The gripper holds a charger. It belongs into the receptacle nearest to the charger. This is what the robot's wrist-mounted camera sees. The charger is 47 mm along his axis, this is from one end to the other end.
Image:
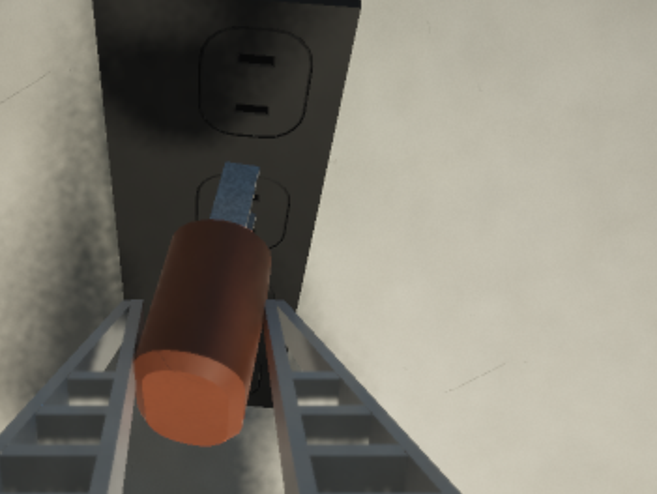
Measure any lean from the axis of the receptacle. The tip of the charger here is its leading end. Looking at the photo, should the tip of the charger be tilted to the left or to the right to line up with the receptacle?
To the left.

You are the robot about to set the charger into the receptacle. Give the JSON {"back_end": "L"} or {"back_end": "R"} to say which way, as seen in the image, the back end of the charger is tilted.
{"back_end": "L"}

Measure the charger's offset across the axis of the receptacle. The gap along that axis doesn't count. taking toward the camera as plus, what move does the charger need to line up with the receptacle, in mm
+4.5 mm

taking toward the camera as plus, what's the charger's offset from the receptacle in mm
-4.5 mm

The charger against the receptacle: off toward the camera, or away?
away
